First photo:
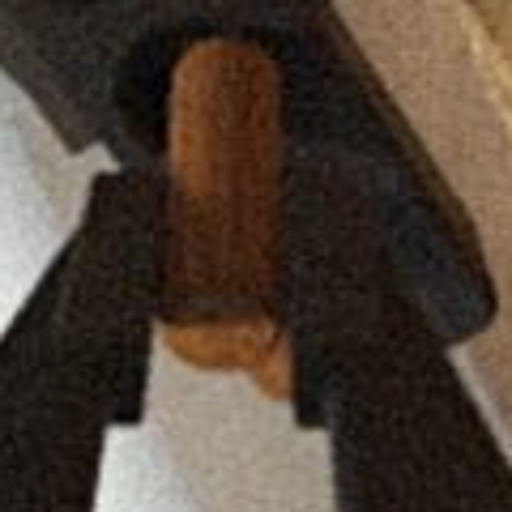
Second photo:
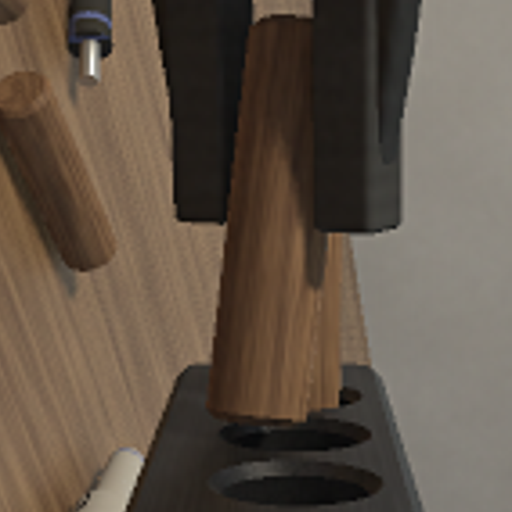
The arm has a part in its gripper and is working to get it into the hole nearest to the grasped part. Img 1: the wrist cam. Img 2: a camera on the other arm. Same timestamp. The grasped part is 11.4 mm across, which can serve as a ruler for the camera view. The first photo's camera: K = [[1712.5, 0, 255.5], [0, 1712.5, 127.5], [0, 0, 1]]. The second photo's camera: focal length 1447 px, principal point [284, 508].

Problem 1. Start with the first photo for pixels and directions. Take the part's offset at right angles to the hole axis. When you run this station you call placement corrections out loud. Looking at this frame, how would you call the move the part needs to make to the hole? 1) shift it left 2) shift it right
1

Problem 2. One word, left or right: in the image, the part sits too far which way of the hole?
right

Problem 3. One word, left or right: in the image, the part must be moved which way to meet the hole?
left

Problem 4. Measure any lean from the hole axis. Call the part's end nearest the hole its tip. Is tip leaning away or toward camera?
toward

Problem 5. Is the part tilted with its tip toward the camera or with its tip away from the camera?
It's tilted 12° with its tip toward the camera.

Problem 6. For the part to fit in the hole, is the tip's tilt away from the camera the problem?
No

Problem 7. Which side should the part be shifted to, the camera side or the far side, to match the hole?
The far side, 2.5 mm.
